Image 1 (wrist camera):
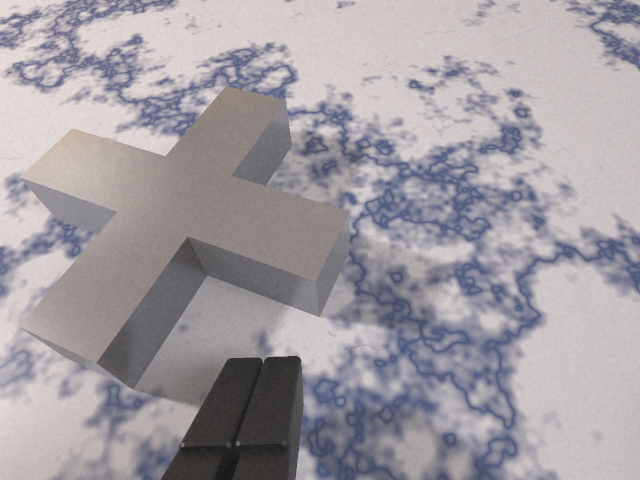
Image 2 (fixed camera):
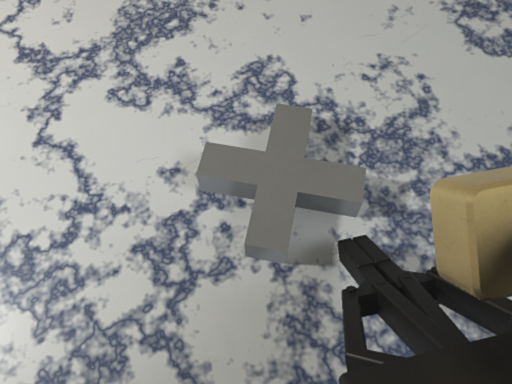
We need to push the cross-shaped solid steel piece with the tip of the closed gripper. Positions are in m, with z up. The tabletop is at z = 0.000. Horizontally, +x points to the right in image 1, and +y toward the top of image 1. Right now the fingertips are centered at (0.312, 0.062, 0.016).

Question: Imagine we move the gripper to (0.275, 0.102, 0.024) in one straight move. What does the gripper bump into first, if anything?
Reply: The cross-shaped solid steel piece

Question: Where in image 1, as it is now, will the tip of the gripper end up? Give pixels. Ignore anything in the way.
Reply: (147, 239)

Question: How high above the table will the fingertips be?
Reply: 0.024 m

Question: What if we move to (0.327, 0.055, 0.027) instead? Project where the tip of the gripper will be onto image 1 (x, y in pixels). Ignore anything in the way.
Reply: (325, 398)

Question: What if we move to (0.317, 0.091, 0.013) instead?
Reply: (293, 285)
